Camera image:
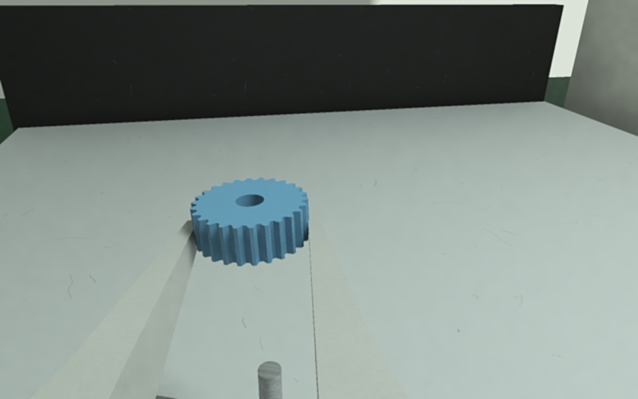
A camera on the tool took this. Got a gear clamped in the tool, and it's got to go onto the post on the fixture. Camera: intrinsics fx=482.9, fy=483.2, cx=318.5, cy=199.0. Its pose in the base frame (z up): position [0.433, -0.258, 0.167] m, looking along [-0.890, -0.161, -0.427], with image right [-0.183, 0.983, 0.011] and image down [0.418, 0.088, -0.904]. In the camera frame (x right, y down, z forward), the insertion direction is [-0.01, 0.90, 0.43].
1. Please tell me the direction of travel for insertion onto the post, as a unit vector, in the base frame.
[0.00, 0.00, -1.00]

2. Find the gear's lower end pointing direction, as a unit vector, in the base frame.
[-0.01, 0.04, -1.00]

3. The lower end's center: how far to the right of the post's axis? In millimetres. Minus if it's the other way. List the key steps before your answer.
Lower end at [253, 235], post at [269, 369]
Gap along the axis ≈ 42.9 mm
Pushed straight on, it lands at [259, 357]
Its miss has a component of 9.2 px to the left
Scale that way ≈ 3.34 px/mm
Offset = 9.2 / 3.34 = 2.8 mm
Answer: -2.8

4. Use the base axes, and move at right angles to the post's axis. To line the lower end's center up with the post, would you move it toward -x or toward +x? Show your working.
Move to the right ≈ 2.8 mm, along [-0.32, 0.95, 0.00]
Move away from the viewer ≈ -5.4 mm, along [-0.95, -0.32, 0.00]
x: 2.8 × -0.32 + -5.4 × -0.95 = 4.2 mm
Answer: +x

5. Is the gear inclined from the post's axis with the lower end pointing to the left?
no

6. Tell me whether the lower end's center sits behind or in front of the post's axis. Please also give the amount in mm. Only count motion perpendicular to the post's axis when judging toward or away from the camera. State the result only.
5.4 mm behind
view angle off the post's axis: 46°
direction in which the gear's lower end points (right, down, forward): [0.03, 0.90, 0.43]
